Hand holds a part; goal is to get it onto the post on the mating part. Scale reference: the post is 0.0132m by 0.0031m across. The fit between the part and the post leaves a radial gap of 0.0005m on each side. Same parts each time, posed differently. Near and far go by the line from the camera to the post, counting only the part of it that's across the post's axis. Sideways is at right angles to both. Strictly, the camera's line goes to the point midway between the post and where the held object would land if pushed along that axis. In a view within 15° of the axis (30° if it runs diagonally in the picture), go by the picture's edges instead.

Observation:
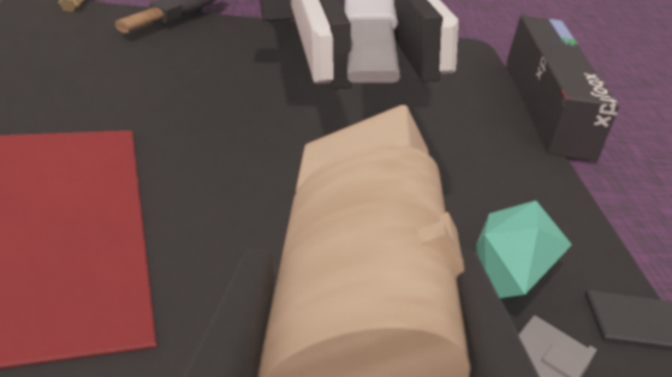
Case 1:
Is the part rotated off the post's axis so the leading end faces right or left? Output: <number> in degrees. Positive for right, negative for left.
1.6
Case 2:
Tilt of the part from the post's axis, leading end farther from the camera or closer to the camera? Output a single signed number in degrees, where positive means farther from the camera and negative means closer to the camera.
1.6
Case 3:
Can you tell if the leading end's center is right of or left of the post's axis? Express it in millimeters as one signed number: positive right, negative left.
-2.3
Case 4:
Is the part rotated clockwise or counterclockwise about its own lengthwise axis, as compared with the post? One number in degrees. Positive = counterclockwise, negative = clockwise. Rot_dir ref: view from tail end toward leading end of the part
24.8
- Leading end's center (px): x=366, y=148
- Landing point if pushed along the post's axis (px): x=363, y=59

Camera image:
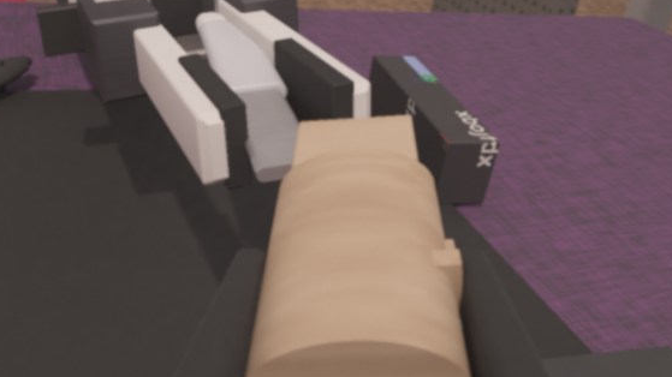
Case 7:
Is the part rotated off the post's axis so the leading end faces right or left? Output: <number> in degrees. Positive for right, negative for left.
16.8
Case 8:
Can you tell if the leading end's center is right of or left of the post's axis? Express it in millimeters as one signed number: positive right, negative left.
13.9
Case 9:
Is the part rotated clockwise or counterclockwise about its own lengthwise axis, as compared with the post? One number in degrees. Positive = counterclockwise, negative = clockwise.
3.7
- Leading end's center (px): x=356, y=144
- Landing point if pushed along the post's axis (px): x=349, y=133

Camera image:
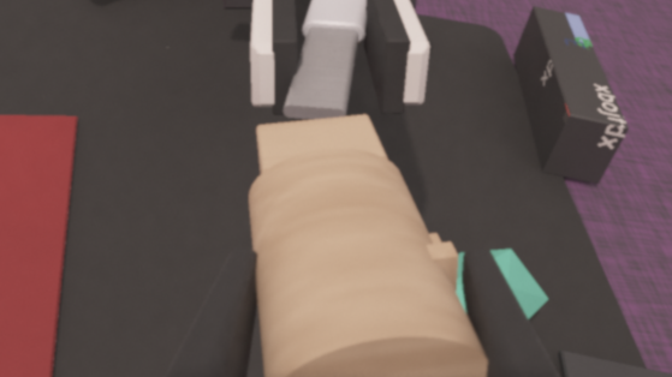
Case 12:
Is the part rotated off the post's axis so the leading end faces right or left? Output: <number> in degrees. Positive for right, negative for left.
-13.5
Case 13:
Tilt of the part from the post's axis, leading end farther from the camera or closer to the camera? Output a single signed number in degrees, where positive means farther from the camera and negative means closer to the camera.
7.7
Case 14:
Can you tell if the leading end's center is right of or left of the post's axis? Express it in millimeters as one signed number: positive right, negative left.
1.4
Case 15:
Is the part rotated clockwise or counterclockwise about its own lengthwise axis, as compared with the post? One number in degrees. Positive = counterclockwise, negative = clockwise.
3.3
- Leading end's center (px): x=314, y=145
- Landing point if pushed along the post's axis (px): x=322, y=109

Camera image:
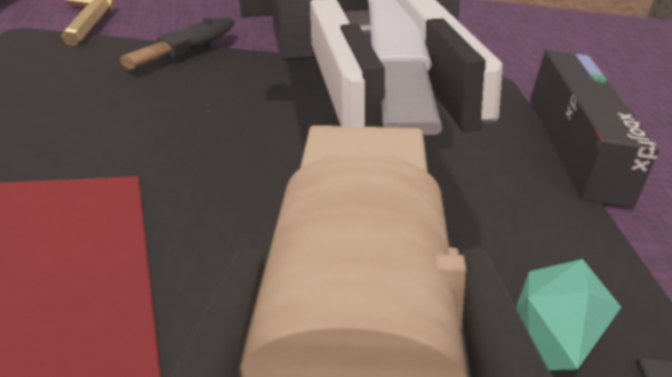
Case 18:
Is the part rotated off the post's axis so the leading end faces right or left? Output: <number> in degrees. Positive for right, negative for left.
2.0
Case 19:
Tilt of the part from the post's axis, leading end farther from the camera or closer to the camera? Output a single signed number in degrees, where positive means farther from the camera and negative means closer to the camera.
1.3
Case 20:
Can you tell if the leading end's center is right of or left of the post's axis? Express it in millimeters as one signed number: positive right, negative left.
-10.3
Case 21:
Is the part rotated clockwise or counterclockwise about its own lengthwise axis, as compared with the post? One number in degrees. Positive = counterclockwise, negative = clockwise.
-0.9
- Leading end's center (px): x=365, y=153
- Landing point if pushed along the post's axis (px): x=364, y=102

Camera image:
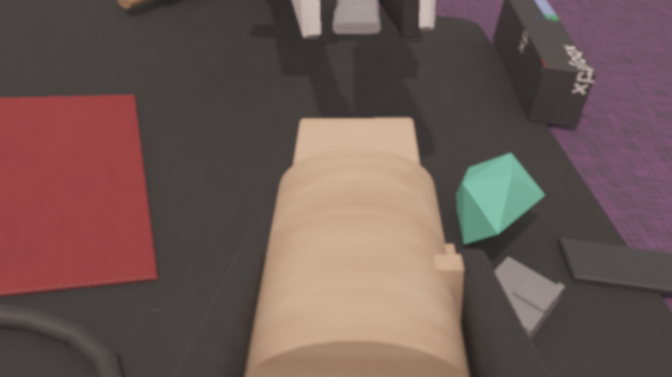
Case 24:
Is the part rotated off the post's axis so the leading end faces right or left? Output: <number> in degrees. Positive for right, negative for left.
0.0
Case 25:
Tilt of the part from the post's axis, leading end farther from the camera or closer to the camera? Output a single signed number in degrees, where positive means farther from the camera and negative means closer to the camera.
0.0
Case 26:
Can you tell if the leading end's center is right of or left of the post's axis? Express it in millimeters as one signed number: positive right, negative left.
0.0
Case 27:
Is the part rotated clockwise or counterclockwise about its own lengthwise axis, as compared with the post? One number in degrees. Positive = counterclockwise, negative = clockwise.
0.0
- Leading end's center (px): x=356, y=144
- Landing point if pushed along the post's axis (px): x=356, y=28

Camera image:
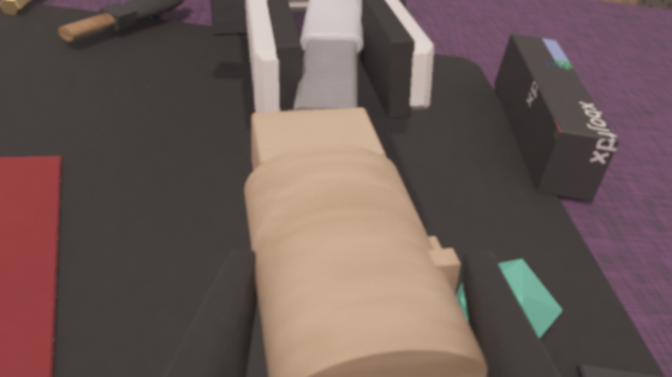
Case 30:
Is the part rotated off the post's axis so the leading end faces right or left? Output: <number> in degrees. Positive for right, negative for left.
-12.9
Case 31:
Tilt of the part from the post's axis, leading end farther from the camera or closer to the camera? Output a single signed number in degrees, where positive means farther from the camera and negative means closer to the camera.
-2.8
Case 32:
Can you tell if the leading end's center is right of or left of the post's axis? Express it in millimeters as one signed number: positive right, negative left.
-2.8
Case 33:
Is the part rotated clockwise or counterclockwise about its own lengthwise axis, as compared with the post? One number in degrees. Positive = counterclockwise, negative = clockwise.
-2.2
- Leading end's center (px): x=308, y=135
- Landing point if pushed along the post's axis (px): x=311, y=110

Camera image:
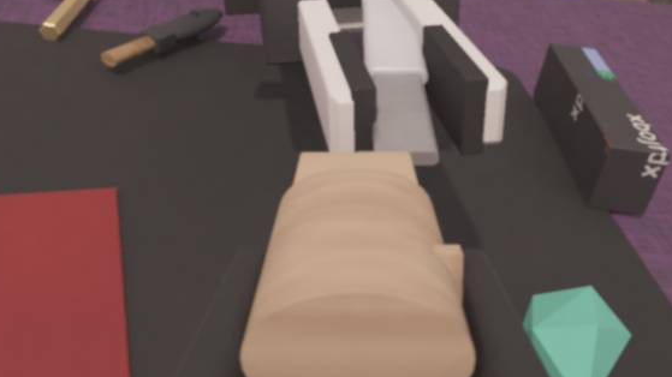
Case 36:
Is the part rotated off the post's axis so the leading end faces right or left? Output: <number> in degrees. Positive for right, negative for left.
-1.1
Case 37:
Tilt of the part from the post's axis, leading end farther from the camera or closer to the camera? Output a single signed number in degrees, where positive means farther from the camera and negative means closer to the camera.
12.0
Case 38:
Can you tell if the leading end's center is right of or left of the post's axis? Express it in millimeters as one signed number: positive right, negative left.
-10.5
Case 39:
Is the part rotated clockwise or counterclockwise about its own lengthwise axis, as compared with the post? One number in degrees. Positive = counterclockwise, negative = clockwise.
0.0
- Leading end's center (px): x=355, y=179
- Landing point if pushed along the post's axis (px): x=355, y=160

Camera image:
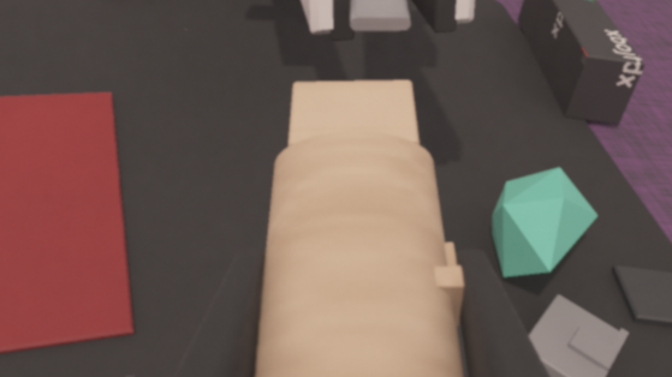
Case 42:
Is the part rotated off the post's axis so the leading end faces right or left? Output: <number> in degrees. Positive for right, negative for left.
-0.3
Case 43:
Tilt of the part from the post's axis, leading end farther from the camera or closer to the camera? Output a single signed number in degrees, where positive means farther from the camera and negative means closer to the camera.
-12.4
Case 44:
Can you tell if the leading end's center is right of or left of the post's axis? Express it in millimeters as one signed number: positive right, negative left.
-6.2
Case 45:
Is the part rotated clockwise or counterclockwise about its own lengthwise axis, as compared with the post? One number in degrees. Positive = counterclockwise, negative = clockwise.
0.0
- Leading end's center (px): x=352, y=104
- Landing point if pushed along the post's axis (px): x=352, y=42
